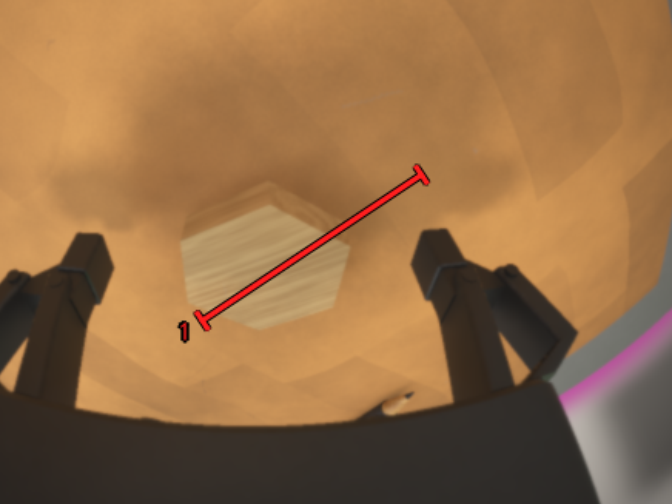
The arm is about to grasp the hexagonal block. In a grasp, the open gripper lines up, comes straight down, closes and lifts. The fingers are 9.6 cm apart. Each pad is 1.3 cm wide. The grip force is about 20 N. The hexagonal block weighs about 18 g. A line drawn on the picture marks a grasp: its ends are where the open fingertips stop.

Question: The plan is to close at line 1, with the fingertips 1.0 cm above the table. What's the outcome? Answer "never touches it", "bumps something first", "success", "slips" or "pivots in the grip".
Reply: success
